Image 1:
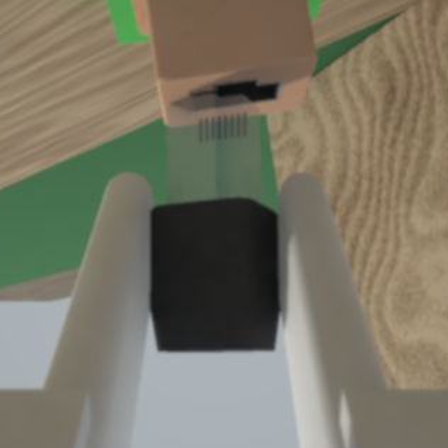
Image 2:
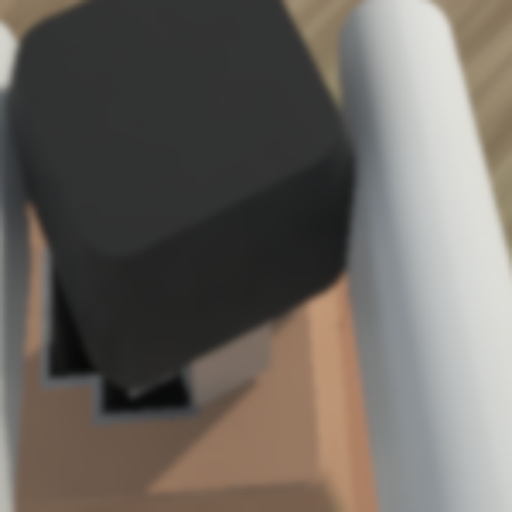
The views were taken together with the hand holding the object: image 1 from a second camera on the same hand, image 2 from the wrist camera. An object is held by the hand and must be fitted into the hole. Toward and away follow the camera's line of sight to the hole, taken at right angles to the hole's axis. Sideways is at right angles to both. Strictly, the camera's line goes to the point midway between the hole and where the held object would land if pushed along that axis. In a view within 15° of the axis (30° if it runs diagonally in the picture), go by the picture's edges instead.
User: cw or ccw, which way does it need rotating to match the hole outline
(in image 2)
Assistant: cw
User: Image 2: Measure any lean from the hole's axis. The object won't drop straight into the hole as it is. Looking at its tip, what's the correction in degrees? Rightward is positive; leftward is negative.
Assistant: +6.6°
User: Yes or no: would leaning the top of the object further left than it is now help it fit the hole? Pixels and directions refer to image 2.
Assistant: yes
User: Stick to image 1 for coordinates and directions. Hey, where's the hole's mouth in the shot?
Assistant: [235, 96]
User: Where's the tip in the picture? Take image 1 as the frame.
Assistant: [213, 106]
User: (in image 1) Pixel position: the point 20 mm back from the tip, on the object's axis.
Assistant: [215, 244]
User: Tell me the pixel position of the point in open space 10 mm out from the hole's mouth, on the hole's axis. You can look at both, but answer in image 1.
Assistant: [246, 164]
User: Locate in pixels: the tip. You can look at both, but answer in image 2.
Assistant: [194, 300]
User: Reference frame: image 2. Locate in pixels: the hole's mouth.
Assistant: [144, 308]
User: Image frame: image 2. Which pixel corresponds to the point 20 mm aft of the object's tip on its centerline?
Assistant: [184, 190]
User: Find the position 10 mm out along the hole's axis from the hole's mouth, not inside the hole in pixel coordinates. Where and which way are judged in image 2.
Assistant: [113, 260]
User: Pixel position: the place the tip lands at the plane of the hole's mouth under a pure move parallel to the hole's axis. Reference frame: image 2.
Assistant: [197, 304]
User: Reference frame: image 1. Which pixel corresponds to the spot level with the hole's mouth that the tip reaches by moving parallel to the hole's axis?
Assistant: [212, 99]
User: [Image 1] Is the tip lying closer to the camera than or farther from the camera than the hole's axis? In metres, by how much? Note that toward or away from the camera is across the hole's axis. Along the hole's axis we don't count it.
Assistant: 0.0003 m closer
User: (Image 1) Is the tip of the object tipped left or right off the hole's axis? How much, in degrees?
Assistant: 7.6 degrees right
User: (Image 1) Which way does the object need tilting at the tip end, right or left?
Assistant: Left
